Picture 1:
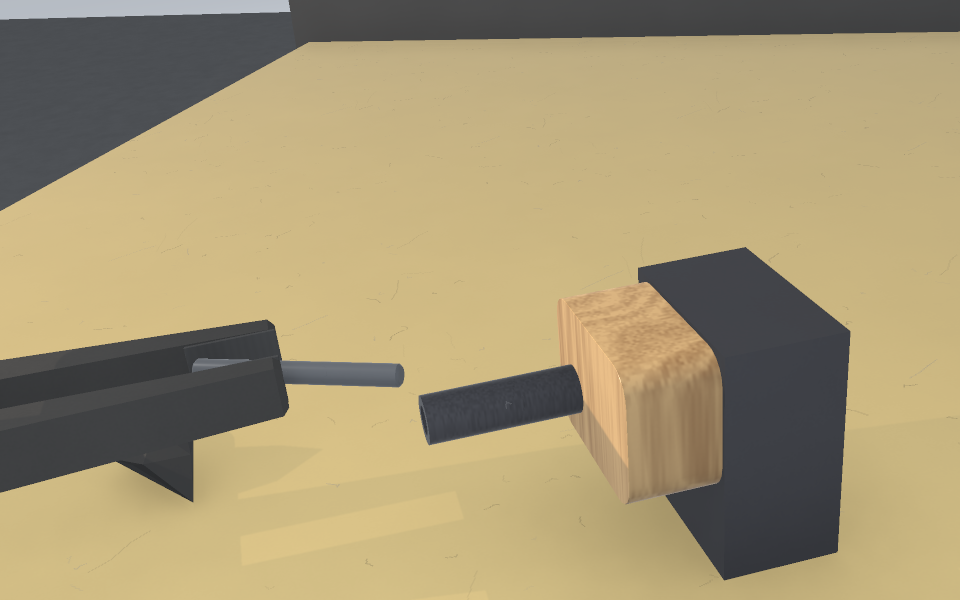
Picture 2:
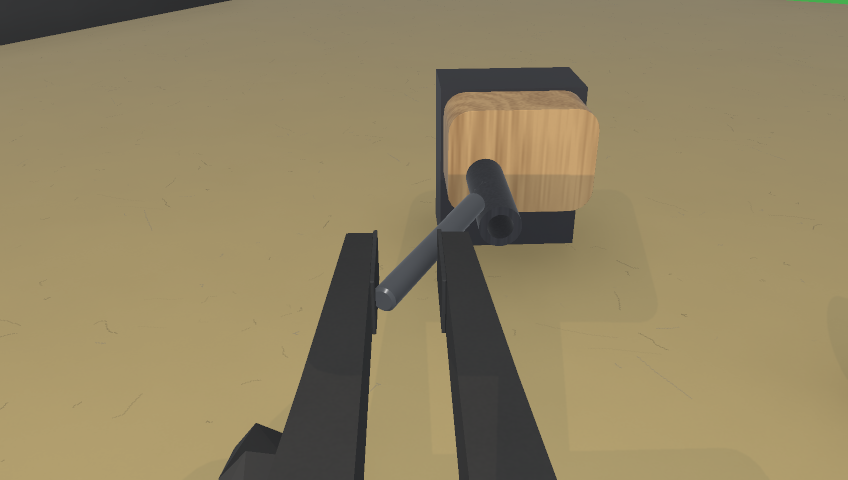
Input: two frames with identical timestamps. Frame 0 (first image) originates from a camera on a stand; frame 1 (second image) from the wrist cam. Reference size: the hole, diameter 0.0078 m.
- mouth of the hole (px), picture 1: (424, 420)
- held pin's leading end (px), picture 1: (401, 375)
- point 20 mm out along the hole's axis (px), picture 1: (345, 436)
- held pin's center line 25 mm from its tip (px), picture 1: (310, 373)
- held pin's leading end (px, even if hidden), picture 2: (475, 202)
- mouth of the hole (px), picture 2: (500, 226)
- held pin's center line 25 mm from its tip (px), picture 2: (440, 239)
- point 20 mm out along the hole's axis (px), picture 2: (510, 258)
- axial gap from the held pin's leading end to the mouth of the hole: 3.2 mm
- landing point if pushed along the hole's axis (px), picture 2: (474, 197)
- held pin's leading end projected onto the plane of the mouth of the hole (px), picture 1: (413, 373)

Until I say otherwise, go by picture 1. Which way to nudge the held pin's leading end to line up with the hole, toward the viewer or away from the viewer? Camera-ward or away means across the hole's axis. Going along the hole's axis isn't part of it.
toward

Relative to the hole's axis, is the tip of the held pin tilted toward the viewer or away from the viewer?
toward

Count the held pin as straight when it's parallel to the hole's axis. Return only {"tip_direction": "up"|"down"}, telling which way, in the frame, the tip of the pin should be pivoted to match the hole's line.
{"tip_direction": "up"}

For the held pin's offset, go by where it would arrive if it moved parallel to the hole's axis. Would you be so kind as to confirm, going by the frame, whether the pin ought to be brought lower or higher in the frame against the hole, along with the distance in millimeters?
Lower, 12.2 mm

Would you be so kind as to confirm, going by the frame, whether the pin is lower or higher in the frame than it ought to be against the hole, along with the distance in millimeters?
Higher, 12.2 mm
